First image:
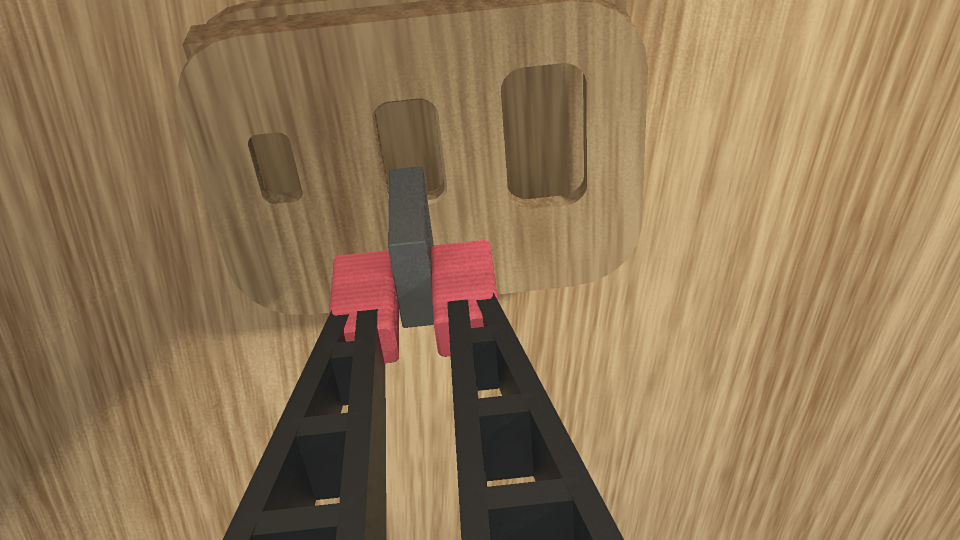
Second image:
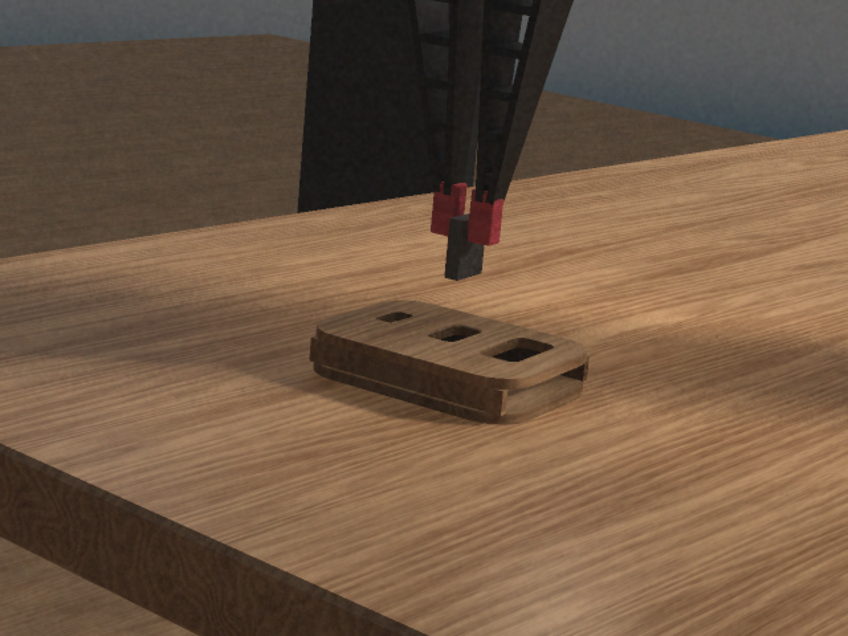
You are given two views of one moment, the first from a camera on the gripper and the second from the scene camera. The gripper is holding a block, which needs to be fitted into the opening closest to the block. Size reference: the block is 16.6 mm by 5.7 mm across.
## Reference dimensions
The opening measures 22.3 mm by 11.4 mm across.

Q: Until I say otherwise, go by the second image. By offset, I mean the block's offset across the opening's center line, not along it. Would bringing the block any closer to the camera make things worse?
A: No
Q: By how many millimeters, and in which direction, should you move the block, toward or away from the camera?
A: 1 mm toward the camera
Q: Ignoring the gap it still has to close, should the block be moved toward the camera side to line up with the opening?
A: Yes
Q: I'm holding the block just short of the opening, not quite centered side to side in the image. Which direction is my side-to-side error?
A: Rightward.
